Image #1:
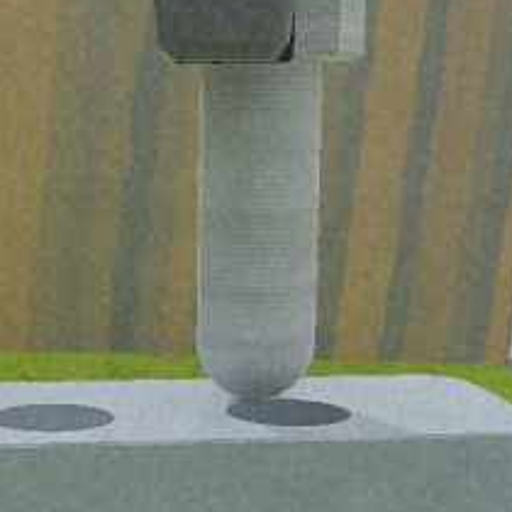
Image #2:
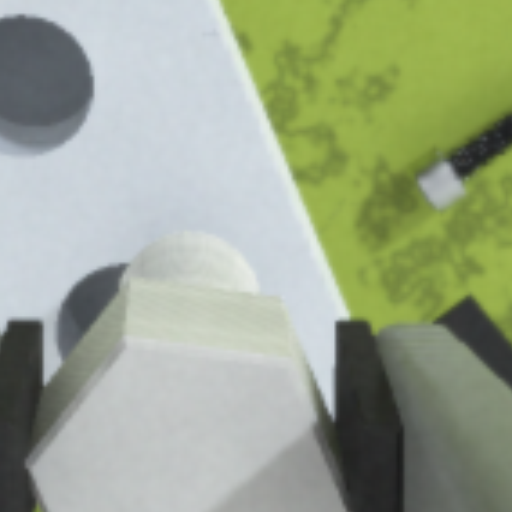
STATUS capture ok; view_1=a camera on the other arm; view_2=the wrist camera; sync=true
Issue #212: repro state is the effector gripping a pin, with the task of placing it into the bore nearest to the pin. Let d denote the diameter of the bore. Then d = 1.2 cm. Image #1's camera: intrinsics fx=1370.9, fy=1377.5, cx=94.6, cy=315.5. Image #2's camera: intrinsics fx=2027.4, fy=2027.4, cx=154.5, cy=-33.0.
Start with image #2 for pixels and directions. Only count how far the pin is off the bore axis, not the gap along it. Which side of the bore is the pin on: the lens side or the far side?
the lens side

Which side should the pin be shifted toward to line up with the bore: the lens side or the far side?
the far side

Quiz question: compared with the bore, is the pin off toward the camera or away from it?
Toward it

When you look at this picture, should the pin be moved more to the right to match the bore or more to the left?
left

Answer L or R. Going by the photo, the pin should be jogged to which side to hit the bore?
L

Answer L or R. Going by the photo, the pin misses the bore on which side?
R
